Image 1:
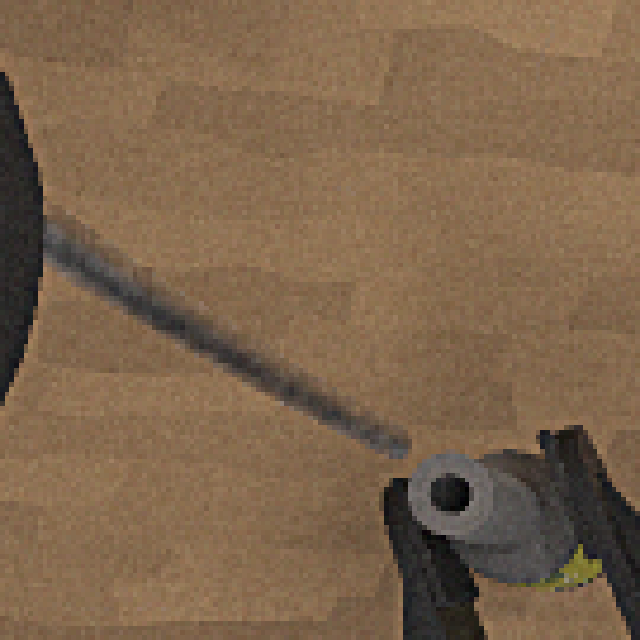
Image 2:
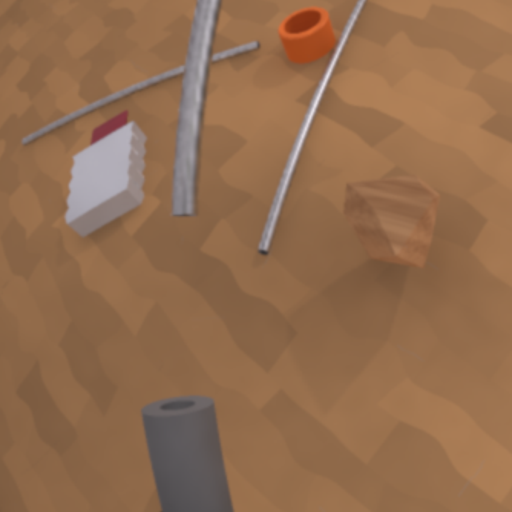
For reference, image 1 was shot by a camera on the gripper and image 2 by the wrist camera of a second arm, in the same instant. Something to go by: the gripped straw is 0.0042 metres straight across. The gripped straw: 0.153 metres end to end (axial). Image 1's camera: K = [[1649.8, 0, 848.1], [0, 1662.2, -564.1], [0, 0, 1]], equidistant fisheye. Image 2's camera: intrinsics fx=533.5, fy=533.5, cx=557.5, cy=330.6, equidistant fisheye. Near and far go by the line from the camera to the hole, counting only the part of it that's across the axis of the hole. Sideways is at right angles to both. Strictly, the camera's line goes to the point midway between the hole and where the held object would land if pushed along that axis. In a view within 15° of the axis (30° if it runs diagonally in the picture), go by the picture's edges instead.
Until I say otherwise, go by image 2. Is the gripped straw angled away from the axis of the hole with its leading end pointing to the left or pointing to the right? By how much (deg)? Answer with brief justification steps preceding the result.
Leading end at (184, 215)
30 mm back along its center line: (205, 20)
If it were straight, that would be at (201, 21)
The difference has a component of 4.0 px to the right
At about 6.16 px/mm, that's 4.0 / 6.16 = 0.6 mm
Its tail end leans asin(0.6 / 30) = 1° that way, so its leading end points to the left
Final answer: Left, 1 degree
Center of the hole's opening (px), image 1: (450, 493)
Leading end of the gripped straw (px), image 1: (394, 442)
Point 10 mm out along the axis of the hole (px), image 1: (430, 486)
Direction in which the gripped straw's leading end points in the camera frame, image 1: [0.01, 0.67, 0.74]
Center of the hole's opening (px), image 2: (177, 405)
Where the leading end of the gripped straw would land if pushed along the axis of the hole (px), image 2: (197, 400)
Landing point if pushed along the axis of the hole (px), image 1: (452, 468)

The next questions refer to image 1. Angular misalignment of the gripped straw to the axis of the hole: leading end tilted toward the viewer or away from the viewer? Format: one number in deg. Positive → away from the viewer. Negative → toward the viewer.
1
